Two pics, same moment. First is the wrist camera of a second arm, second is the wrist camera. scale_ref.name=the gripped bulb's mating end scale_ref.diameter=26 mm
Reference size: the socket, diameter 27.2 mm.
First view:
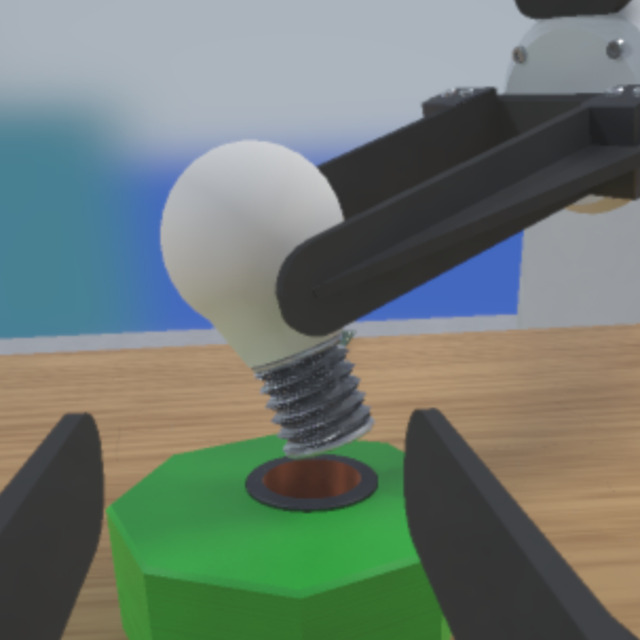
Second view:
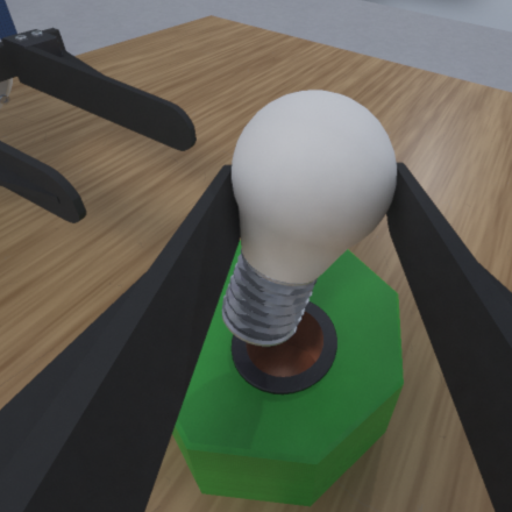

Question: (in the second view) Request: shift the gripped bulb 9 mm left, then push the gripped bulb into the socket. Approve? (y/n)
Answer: No. That move goes the wrong way. Swing the gripped bulb's top 18° left and 11° towards the camera, pivoting on its lower end. Shift the gripped bulb 9 mm right. Then push it straight in.
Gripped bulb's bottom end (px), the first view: x=330, y=440
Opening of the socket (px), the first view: x=311, y=477
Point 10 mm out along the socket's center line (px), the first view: x=310, y=444
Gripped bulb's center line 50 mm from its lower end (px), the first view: x=260, y=257
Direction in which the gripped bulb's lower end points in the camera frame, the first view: [0.36, 0.90, 0.23]
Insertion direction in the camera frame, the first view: [0.03, 0.93, 0.38]
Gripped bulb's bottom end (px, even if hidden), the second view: x=259, y=317
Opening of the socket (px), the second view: x=285, y=339
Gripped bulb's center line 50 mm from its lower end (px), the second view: x=309, y=187
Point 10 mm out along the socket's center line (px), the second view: x=285, y=322
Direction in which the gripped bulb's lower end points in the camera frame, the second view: [-0.36, 0.86, 0.37]
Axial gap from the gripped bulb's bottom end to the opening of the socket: 14 mm
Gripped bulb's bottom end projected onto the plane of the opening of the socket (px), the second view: x=260, y=340
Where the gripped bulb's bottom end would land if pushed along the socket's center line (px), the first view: x=331, y=487
